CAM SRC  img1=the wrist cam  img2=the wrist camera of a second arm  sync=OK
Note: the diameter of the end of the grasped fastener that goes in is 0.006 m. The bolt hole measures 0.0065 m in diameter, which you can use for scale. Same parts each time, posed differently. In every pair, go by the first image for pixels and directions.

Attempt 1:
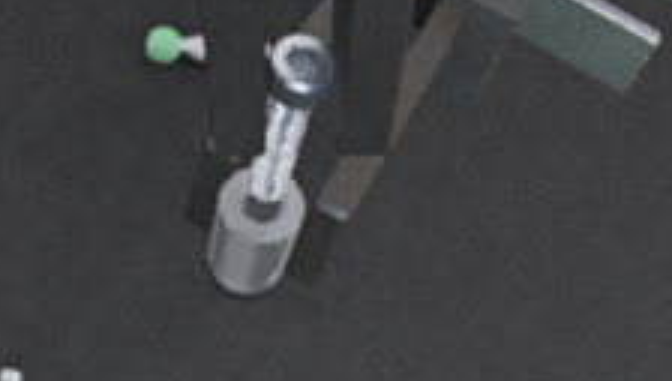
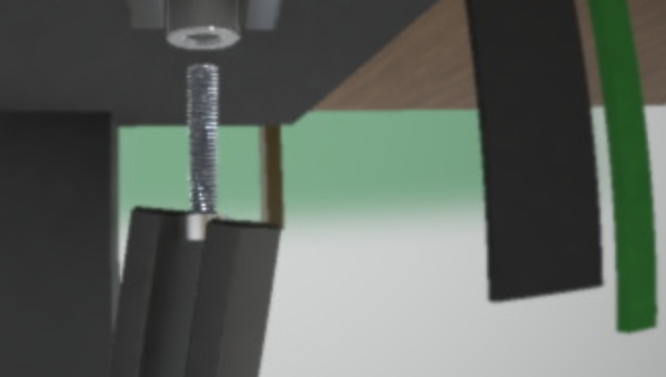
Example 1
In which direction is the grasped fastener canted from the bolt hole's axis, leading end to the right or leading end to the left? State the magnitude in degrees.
0°

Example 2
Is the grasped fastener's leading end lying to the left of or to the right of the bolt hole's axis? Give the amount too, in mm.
left, 0.1 mm

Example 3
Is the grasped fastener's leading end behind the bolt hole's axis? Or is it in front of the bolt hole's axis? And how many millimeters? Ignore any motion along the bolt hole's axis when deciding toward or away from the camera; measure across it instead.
0.0 mm

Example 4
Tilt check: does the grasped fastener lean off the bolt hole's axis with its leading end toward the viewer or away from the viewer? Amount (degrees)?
0°
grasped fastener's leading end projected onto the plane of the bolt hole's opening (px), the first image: [261, 202]
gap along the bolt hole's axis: 5.7 mm

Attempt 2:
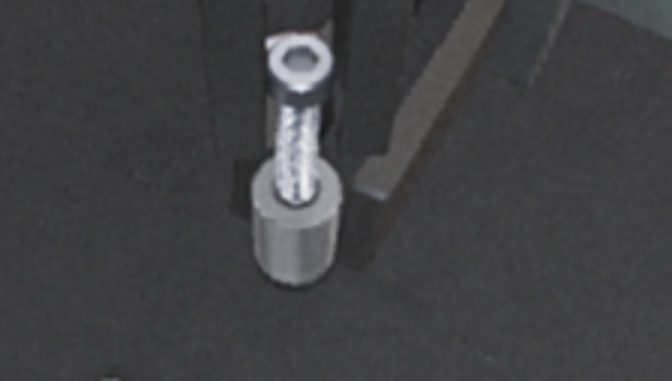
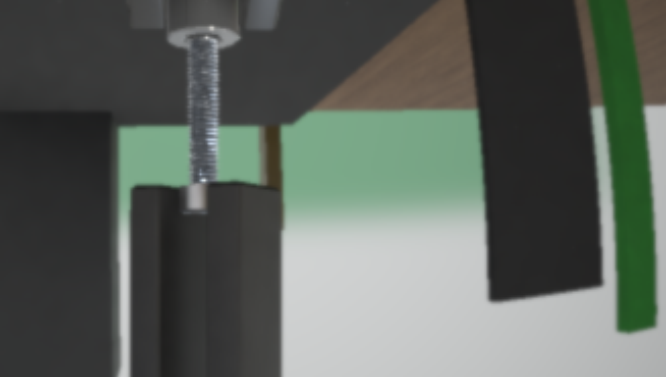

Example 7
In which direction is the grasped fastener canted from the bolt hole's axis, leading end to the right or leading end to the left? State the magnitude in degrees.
0°

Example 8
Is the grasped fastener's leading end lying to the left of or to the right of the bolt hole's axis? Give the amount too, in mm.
0.0 mm

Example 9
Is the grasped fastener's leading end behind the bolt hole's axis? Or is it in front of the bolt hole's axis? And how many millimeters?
0.0 mm

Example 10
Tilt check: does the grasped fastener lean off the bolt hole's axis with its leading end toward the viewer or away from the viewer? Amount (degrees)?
0°
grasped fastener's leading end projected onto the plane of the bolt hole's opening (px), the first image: [296, 188]
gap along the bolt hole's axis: 0.2 mm

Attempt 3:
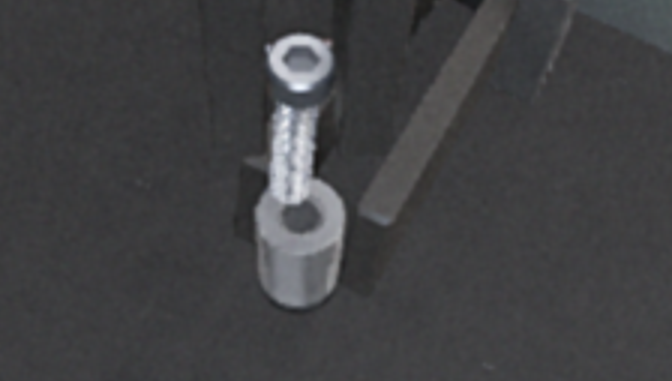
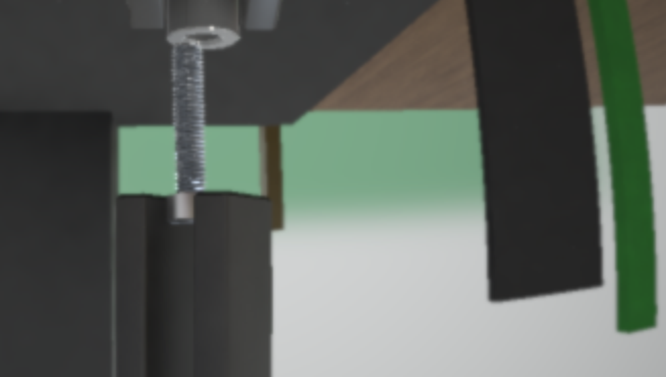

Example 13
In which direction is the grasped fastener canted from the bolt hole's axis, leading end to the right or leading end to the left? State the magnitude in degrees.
left, 2°

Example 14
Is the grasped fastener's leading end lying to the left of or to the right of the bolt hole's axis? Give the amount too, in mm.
left, 1.9 mm

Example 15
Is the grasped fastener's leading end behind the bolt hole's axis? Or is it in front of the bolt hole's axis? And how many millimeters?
behind, 3.2 mm

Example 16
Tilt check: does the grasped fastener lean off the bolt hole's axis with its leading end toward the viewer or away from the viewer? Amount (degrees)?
toward, 1°
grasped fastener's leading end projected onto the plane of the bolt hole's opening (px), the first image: [289, 195]
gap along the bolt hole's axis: 2.0 mm

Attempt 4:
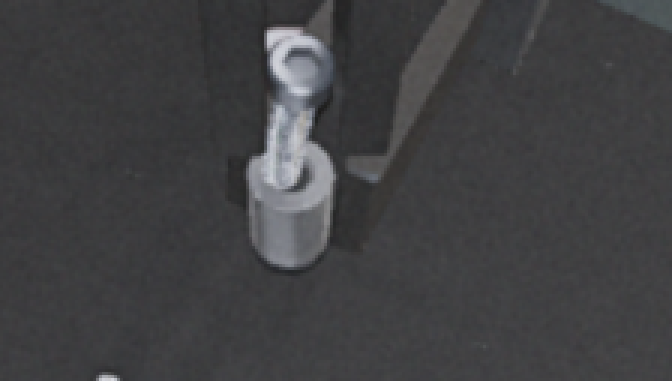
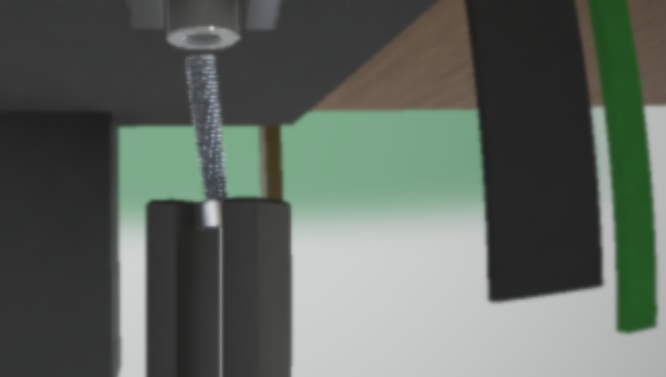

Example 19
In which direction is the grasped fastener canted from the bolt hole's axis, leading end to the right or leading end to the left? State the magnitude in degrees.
left, 5°

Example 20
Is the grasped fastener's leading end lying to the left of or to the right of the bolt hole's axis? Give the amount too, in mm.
left, 1.6 mm

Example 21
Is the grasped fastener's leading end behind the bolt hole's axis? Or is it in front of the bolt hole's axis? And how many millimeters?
in front, 1.9 mm

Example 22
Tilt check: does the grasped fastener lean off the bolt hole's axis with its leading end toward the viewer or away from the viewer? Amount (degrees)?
away, 5°
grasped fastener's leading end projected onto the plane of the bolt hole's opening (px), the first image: [280, 182]
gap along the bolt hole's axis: 3.1 mm

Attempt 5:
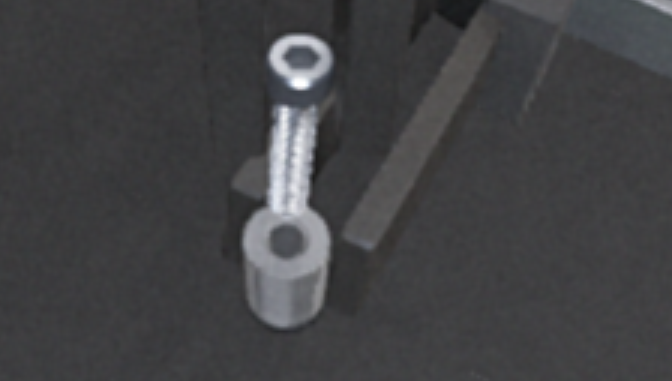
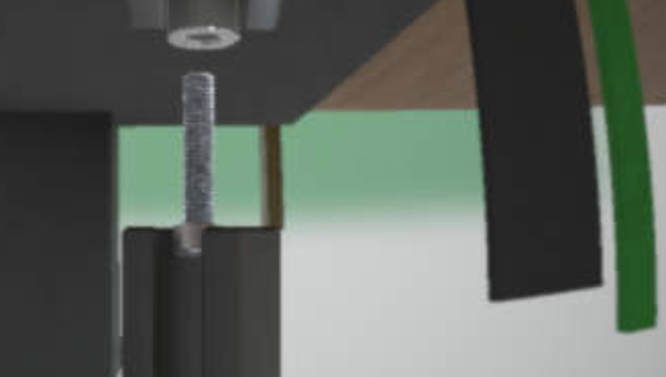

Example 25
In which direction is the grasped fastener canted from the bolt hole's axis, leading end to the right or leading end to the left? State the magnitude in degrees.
left, 3°

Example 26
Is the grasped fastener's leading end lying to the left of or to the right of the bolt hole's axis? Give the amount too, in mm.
0.0 mm

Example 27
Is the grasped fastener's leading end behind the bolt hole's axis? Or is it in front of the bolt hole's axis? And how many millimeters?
behind, 2.1 mm

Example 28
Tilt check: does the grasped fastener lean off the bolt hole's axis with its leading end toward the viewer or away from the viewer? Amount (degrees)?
toward, 6°
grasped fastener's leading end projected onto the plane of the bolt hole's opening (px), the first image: [286, 227]
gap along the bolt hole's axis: 8.0 mm

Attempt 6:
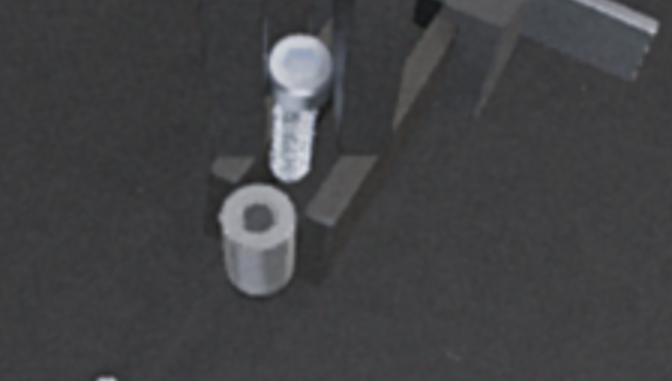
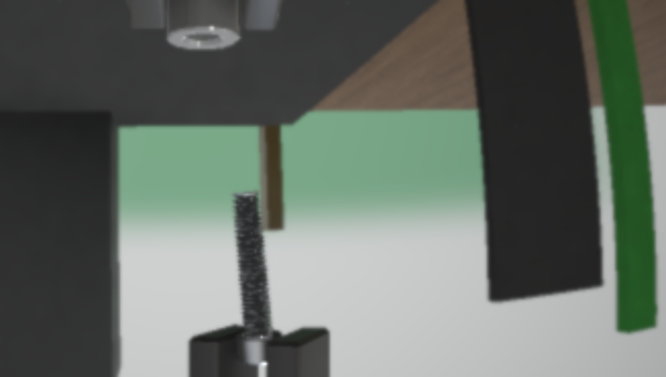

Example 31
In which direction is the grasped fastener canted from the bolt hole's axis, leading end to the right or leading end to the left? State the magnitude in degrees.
left, 2°

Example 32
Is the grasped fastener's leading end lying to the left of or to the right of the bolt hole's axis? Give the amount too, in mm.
right, 5.6 mm

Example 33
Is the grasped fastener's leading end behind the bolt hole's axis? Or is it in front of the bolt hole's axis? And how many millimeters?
in front, 6.7 mm

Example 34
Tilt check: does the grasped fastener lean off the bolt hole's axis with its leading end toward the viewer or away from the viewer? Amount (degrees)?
away, 8°
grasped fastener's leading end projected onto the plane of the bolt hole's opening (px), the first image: [287, 246]
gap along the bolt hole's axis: 29.7 mm
